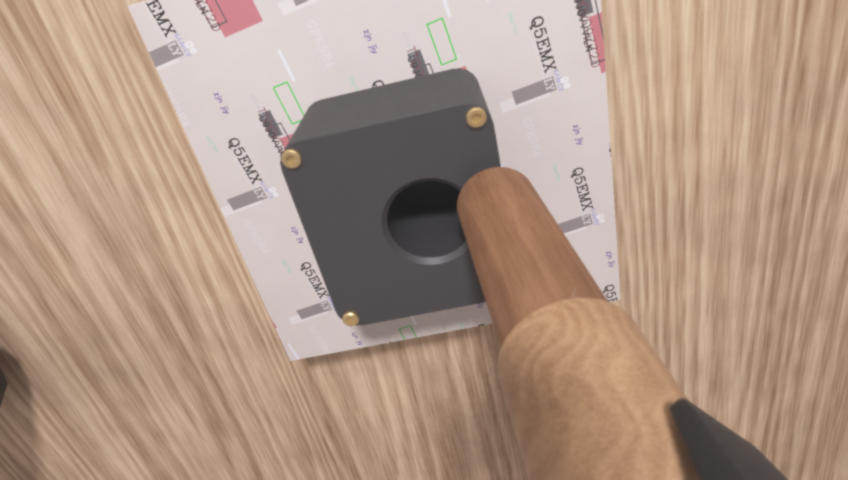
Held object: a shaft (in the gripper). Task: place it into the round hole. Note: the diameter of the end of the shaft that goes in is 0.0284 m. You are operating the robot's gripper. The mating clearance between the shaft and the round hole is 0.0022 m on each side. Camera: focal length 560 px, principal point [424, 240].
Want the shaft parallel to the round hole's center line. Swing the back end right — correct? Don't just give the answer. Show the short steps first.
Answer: Tip at [496, 204]
50 mm back along its center line: [532, 280]
If it were straight, that would be at [518, 283]
The difference has a component of 14.6 px right
At about 3.61 px/mm, that's 14.6 / 3.61 = 4.0 mm
Its back end leans asin(4.0 / 50) = 5° that way, so its tip points left
So: no
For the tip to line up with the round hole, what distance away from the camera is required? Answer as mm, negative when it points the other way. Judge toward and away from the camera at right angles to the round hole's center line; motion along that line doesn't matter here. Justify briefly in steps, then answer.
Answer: Tip at [496, 204], round hole at [430, 223]
Gap along the axis ≈ 5.3 mm
Pushed straight in, it lands at [494, 197]
Its miss has a component of 15.3 px towards the camera
Scale that way ≈ 2.41 px/mm
Offset = 15.3 / 2.41 = 6.3 mm
So: +6.3
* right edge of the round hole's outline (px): [473, 216]
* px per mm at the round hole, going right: 2.7
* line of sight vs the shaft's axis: 28 deg
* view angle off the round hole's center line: 28 deg
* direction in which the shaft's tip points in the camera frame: [-0.09, -0.48, 0.87]
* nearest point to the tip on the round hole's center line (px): [430, 230]
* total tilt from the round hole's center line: 5 deg
